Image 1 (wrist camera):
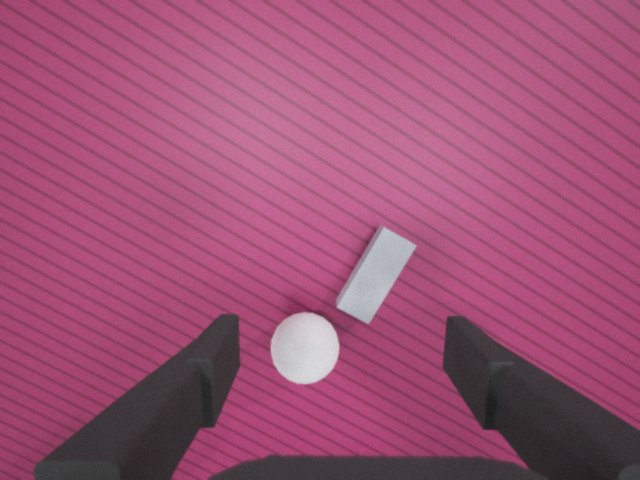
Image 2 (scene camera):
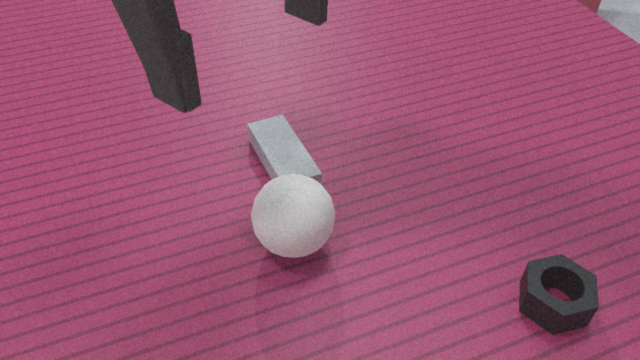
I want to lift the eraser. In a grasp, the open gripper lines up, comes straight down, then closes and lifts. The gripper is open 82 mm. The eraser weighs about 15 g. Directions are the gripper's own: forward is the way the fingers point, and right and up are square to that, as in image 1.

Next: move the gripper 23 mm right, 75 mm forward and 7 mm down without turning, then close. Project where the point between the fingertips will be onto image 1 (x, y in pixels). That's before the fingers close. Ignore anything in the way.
(370, 294)

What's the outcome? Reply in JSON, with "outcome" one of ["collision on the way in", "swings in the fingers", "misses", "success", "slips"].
{"outcome": "misses"}
